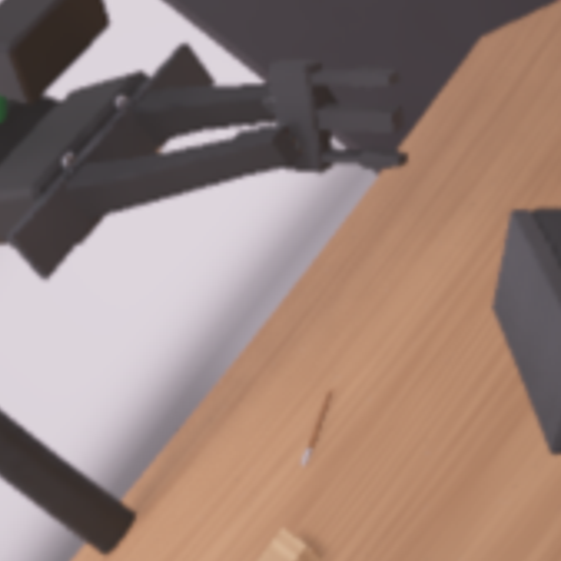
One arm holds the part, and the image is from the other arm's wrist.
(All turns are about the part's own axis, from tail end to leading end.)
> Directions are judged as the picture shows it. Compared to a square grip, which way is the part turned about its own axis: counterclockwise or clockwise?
clockwise
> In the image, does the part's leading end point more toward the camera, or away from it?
toward
